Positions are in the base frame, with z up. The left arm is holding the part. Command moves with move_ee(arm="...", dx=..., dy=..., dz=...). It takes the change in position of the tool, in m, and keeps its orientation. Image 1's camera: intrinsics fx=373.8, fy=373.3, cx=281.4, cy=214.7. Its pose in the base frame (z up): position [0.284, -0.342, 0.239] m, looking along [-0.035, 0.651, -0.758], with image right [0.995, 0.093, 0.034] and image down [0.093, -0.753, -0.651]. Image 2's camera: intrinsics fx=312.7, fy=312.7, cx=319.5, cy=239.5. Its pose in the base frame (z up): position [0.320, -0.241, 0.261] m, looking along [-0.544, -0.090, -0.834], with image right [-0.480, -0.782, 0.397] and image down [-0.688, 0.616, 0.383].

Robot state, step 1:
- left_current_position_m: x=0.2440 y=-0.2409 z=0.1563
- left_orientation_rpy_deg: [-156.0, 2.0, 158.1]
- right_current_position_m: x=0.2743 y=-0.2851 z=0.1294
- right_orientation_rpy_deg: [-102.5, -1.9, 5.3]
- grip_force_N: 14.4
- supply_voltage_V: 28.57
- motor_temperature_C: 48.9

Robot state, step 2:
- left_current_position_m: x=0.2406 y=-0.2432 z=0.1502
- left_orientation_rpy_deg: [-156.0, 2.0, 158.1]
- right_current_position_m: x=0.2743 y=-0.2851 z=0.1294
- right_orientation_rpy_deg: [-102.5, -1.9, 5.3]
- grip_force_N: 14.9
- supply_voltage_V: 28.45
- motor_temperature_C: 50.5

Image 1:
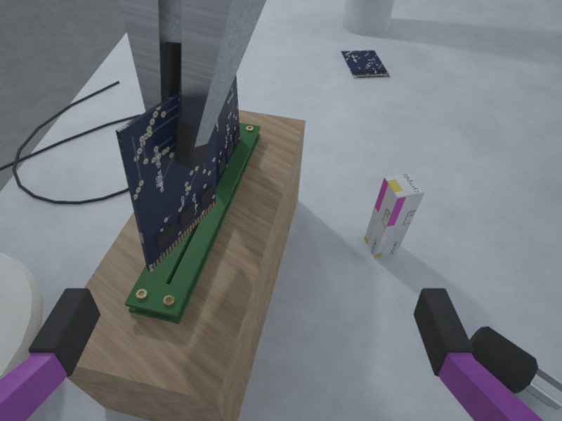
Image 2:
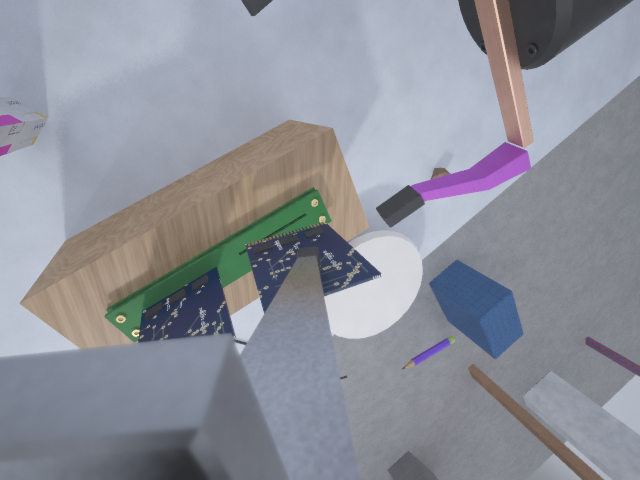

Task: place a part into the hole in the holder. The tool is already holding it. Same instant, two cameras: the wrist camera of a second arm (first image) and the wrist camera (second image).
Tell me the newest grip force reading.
14.9 N
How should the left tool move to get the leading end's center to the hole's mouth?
move_ee(arm="left", dx=-0.0024, dy=0.0059, dz=-0.0141)
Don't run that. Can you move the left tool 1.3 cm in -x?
move_ee(arm="left", dx=-0.0130, dy=0.0000, dz=0.0000)
